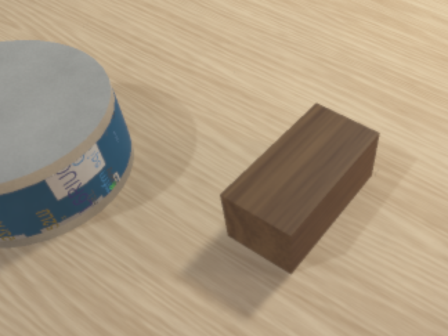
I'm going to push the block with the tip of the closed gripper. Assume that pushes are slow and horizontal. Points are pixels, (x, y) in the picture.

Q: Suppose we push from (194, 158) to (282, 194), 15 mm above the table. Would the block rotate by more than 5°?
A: Yes.
